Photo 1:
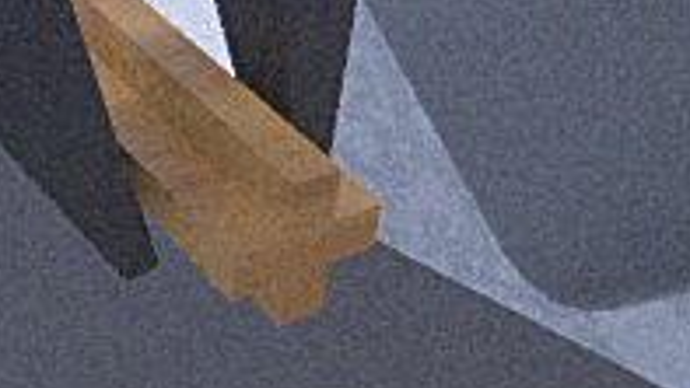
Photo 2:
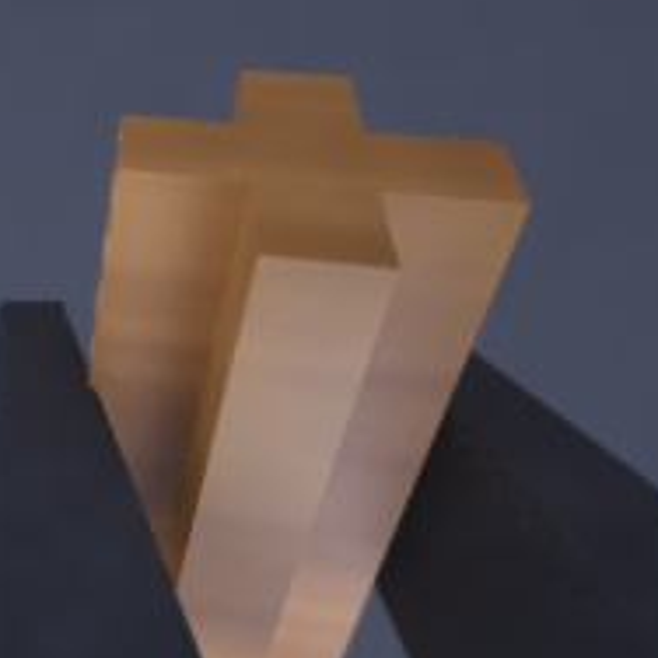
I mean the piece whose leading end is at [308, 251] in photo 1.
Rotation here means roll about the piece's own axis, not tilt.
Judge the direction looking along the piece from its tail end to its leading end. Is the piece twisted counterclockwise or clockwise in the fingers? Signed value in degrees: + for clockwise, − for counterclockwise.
-16.1
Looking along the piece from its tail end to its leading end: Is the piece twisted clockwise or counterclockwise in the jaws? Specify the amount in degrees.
Counterclockwise, 16.1°
